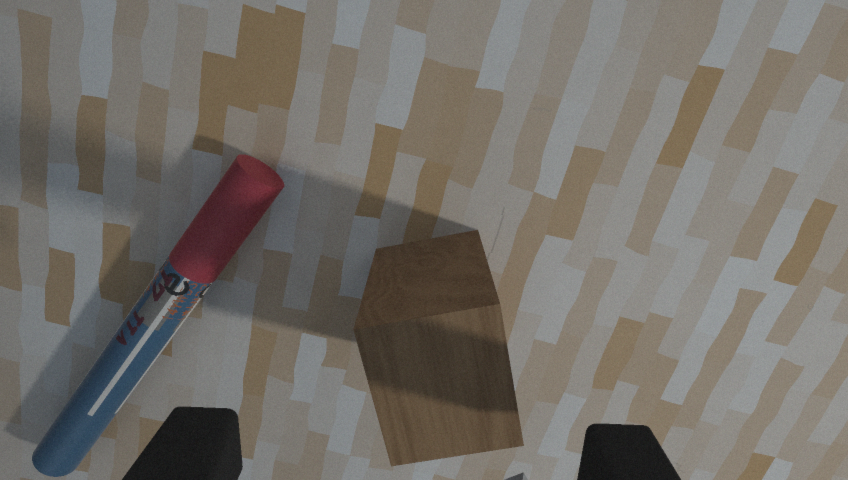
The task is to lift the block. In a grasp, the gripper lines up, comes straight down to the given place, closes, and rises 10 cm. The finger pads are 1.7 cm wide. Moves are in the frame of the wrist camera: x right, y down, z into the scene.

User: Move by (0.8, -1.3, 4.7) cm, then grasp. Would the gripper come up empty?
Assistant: No.

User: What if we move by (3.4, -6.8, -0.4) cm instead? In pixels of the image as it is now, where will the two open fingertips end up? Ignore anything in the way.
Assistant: (398, 121) and (748, 137)

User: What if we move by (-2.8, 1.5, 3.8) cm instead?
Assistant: (191, 441) and (442, 451)

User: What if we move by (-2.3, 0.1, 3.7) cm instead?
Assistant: (207, 394) and (461, 405)
